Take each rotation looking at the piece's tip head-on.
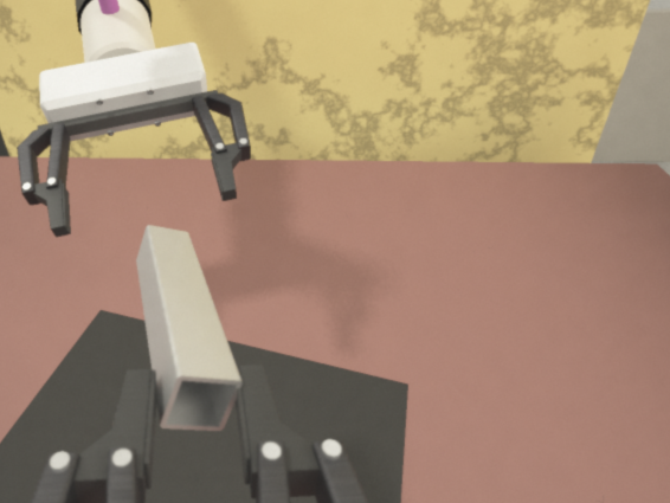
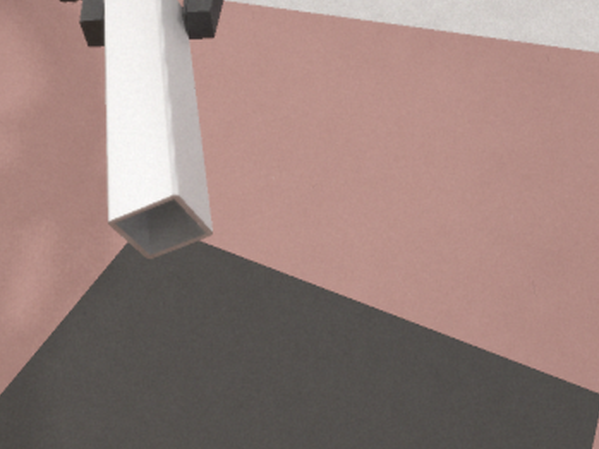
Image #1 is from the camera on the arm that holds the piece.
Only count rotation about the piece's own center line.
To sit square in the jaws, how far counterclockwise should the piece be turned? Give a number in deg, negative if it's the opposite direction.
-18
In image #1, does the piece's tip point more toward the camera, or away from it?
away
